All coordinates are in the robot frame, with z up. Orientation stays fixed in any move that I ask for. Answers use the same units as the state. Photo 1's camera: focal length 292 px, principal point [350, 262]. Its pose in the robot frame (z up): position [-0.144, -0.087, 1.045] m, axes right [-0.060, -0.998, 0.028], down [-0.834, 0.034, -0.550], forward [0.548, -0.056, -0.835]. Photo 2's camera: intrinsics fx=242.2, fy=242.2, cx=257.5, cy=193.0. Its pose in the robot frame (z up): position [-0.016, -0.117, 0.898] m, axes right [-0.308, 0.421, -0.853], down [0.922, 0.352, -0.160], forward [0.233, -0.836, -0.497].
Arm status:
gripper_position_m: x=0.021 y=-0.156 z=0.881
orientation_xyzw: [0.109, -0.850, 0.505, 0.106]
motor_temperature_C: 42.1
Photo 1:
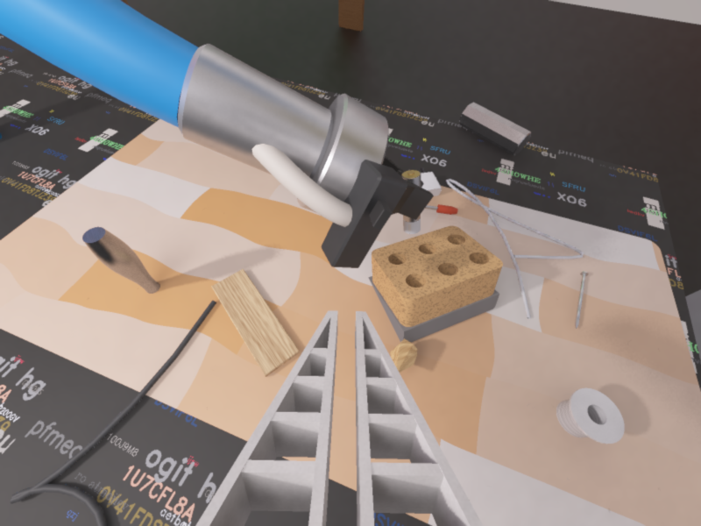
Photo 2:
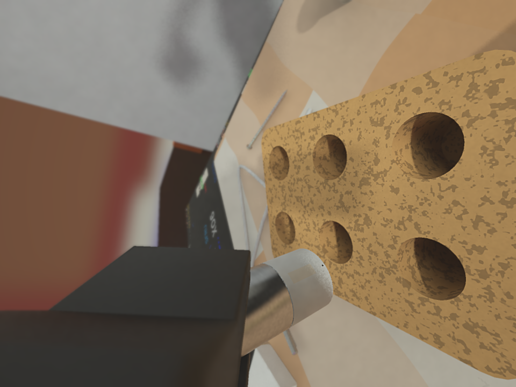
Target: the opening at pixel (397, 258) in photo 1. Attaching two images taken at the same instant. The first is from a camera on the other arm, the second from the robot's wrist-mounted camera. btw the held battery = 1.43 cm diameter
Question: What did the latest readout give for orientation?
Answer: [0.109, -0.850, 0.505, 0.106]
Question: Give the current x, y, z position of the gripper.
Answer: x=0.021 y=-0.156 z=0.881
